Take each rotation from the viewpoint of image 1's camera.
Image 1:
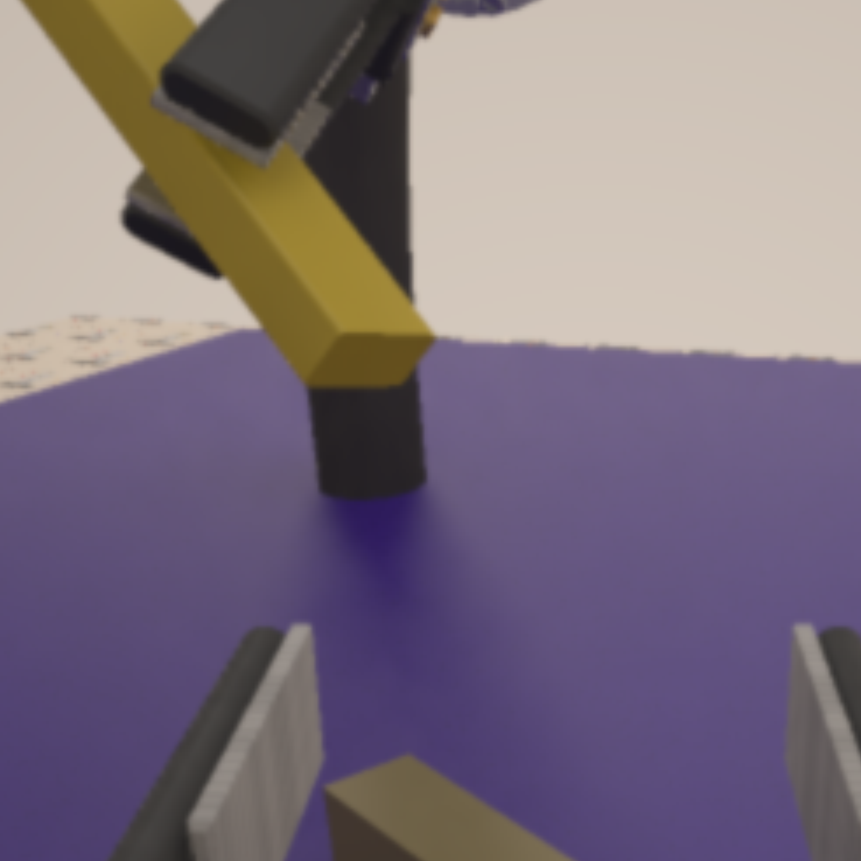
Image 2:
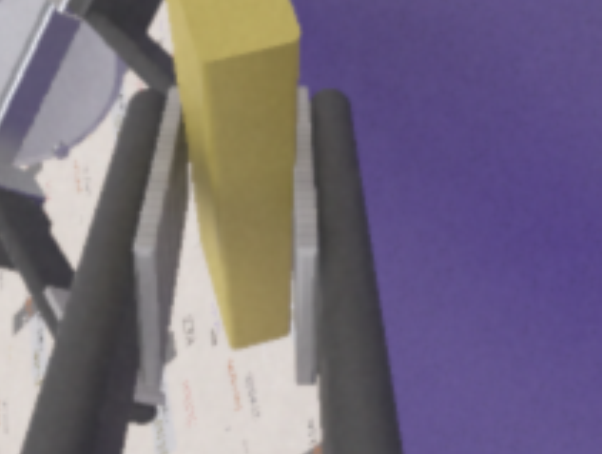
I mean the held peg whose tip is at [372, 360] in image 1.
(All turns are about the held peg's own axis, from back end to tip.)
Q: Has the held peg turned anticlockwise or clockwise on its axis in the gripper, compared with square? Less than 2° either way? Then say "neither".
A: clockwise
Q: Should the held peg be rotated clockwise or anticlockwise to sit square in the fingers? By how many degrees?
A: 16° anticlockwise
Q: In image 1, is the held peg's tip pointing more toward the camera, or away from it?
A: toward
